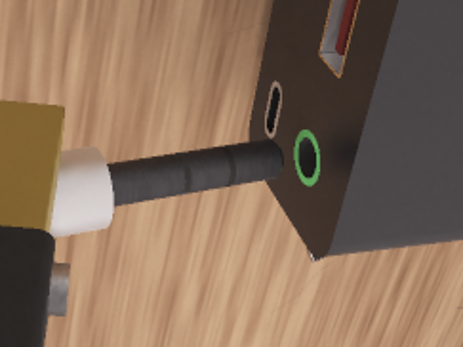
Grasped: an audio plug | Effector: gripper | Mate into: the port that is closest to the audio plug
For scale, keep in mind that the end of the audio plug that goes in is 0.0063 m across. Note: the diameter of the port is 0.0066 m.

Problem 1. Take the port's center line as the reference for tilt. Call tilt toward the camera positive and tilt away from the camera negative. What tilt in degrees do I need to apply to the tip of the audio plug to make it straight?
+5°

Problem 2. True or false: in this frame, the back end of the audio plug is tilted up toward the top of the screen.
False

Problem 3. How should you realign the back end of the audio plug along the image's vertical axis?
Tilt it up

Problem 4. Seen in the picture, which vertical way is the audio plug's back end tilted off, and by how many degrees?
Down, 4°
